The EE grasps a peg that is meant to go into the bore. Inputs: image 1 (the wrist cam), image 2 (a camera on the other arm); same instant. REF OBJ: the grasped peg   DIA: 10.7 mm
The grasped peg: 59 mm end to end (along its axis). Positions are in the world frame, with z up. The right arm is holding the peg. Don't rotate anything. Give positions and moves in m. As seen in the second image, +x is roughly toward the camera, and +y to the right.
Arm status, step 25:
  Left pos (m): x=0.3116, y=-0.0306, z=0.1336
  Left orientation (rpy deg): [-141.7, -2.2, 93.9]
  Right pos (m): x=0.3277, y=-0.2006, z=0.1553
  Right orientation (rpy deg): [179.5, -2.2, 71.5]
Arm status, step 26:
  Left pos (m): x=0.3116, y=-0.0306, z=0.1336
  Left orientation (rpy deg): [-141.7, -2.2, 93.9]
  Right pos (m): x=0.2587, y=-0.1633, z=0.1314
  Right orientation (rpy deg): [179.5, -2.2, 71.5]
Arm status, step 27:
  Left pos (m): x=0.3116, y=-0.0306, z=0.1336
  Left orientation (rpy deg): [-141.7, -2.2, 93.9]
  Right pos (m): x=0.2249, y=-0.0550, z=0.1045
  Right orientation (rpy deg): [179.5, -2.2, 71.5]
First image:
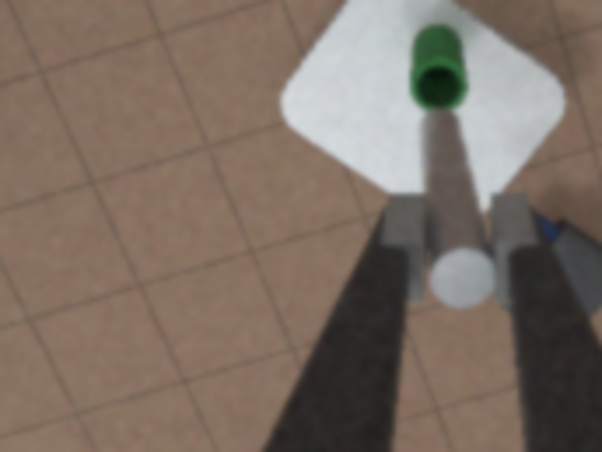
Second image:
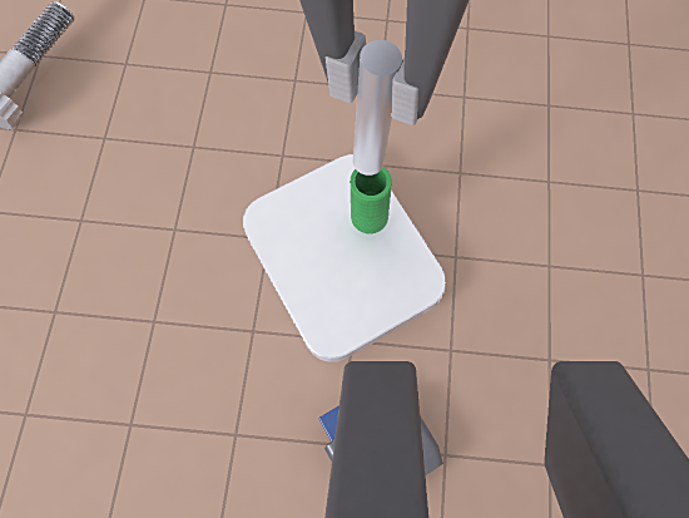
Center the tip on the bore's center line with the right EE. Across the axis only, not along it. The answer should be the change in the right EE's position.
x=-0.0027, y=0.0010, z=0.0000
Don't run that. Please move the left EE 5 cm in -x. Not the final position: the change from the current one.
x=-0.0500, y=0.0000, z=0.0000
